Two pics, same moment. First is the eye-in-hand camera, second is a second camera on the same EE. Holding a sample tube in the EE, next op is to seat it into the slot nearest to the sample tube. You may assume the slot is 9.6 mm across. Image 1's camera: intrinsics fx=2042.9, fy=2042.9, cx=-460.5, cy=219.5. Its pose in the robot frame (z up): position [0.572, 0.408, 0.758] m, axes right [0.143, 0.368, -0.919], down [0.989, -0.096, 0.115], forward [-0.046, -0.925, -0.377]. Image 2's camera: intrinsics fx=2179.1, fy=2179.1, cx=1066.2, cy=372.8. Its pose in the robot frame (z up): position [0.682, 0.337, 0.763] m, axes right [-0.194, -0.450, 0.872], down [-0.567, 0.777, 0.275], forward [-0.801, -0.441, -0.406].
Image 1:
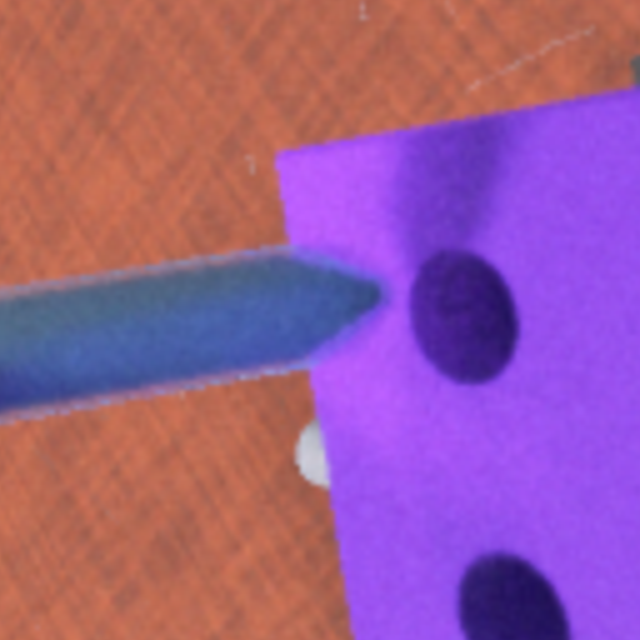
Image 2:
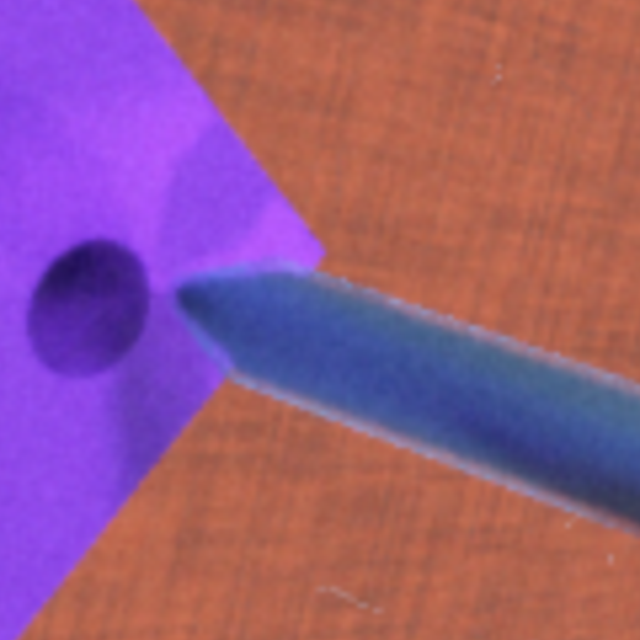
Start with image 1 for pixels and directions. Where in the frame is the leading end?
[380, 291]
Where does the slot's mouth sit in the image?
[462, 317]
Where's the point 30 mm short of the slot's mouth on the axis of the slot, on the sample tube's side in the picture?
[111, 380]
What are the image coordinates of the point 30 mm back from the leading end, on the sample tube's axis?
[31, 350]
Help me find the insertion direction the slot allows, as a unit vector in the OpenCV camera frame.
[0.92, -0.12, 0.38]
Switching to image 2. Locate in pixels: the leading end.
[179, 291]
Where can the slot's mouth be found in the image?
[90, 308]
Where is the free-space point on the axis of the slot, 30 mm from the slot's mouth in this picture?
[431, 438]
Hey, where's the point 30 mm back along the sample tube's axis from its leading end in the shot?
[521, 416]
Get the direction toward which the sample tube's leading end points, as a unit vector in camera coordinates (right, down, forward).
[-0.87, -0.27, 0.41]
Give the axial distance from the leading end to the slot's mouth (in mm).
2.6 mm
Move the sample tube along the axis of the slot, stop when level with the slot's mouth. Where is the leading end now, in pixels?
[151, 281]
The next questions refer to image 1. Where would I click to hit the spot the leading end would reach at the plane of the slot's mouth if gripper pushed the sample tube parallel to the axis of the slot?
[409, 287]
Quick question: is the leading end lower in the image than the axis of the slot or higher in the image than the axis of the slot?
Higher
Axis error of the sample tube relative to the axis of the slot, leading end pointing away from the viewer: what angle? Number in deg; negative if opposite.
0
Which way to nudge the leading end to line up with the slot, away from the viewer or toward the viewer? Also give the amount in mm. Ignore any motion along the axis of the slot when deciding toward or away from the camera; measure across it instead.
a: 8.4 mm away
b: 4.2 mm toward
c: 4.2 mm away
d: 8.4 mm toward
b
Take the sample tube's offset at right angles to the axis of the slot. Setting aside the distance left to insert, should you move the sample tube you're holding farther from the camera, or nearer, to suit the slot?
Nearer
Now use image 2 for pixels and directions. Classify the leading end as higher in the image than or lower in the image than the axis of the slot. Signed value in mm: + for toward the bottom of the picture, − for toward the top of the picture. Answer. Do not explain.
-3.2
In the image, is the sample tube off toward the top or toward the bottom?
Top
